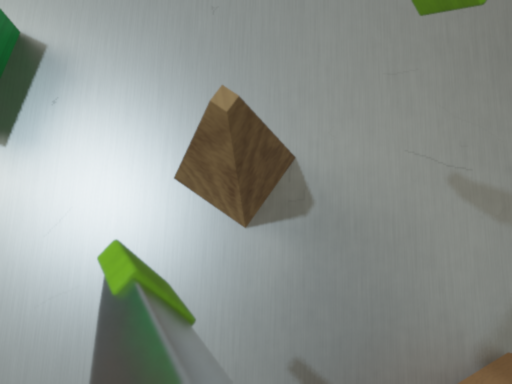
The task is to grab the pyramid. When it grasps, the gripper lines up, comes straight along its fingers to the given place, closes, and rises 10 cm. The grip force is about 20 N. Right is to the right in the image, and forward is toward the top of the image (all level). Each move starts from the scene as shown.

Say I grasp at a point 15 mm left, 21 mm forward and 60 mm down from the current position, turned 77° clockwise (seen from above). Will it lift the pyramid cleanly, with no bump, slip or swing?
Yes

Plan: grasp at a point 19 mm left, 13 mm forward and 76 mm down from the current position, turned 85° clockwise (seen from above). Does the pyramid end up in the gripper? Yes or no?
Yes

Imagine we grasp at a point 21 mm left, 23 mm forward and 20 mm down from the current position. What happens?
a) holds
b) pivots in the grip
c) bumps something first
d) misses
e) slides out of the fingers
d

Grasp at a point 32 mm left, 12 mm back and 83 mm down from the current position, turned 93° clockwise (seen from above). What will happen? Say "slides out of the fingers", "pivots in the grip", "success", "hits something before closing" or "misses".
misses

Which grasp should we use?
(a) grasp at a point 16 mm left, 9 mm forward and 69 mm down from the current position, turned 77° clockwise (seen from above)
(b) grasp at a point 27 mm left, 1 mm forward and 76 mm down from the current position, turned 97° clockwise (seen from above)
(a)
